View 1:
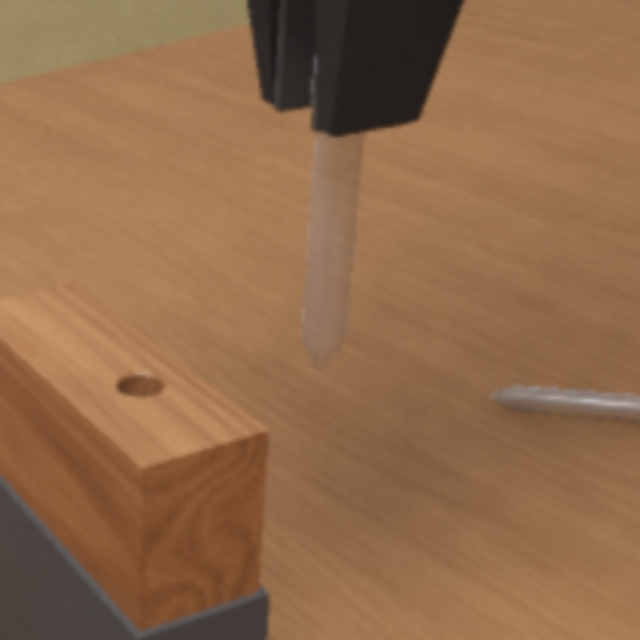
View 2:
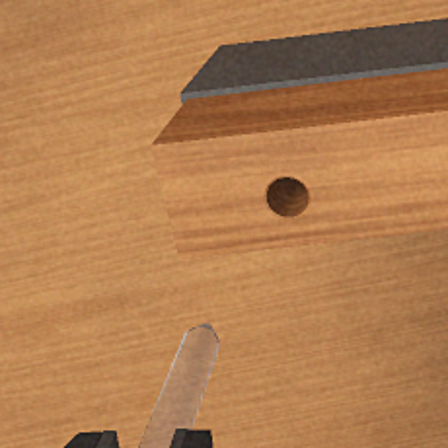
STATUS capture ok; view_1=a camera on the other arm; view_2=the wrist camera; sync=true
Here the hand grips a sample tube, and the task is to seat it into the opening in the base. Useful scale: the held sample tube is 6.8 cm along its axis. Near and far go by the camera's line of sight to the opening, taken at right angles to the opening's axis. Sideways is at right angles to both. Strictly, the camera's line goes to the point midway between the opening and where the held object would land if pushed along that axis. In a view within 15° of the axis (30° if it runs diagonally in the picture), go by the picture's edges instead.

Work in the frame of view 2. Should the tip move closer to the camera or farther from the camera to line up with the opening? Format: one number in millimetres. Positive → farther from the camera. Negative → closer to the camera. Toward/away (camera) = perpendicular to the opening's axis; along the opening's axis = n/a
-35.4
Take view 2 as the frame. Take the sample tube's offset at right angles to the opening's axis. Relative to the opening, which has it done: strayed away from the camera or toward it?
away
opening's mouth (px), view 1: [140, 384]
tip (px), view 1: [320, 369]
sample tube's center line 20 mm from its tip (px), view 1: [327, 279]
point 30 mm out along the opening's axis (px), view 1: [141, 255]
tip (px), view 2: [207, 326]
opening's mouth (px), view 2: [287, 198]
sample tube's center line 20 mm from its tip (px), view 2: [190, 371]
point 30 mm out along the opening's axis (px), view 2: [272, 252]
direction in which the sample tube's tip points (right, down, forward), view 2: [-0.01, -0.44, 0.90]
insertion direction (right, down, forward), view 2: [-0.01, -0.44, 0.90]
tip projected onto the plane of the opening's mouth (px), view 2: [212, 311]
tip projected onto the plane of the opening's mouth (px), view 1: [317, 400]
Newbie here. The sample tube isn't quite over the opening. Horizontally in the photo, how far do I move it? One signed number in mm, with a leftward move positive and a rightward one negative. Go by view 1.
+36.3 mm
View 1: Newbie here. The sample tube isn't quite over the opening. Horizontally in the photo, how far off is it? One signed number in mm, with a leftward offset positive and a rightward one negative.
-36.3 mm
